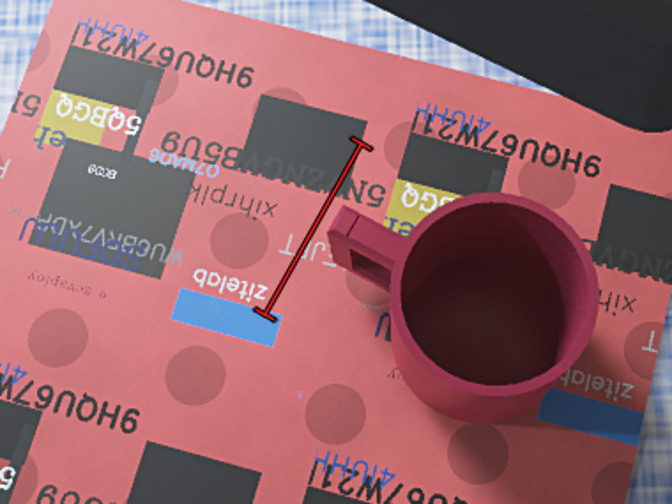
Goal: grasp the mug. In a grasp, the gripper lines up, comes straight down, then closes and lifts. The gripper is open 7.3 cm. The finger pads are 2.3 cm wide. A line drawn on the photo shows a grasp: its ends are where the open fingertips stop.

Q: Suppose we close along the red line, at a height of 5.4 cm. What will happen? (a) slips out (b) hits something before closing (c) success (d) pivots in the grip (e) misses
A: c
